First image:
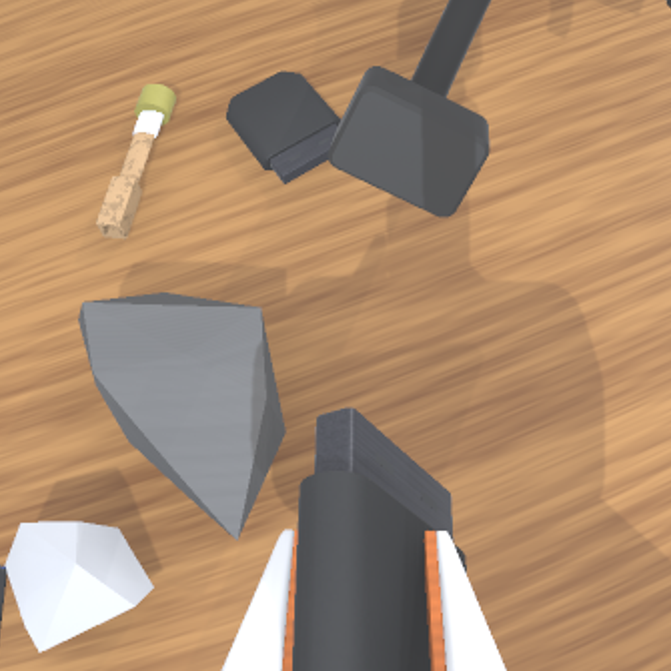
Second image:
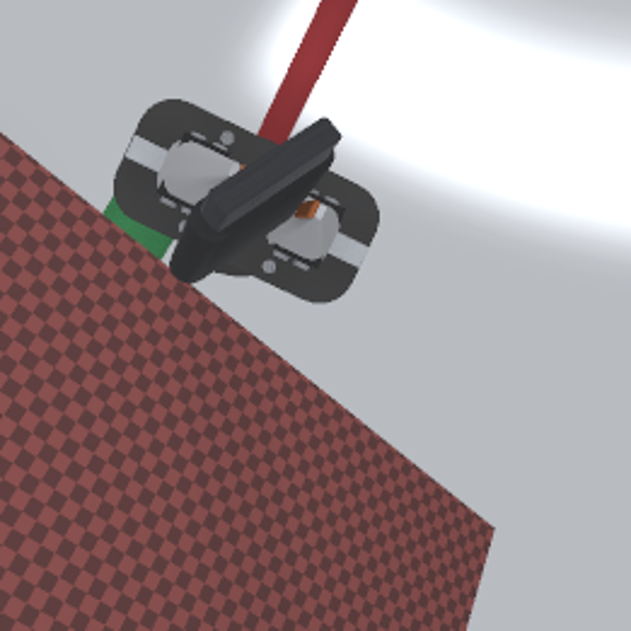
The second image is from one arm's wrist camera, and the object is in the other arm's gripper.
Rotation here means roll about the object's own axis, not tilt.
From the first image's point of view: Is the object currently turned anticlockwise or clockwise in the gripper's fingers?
Anticlockwise

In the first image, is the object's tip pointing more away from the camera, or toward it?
Away

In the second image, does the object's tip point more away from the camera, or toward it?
Toward
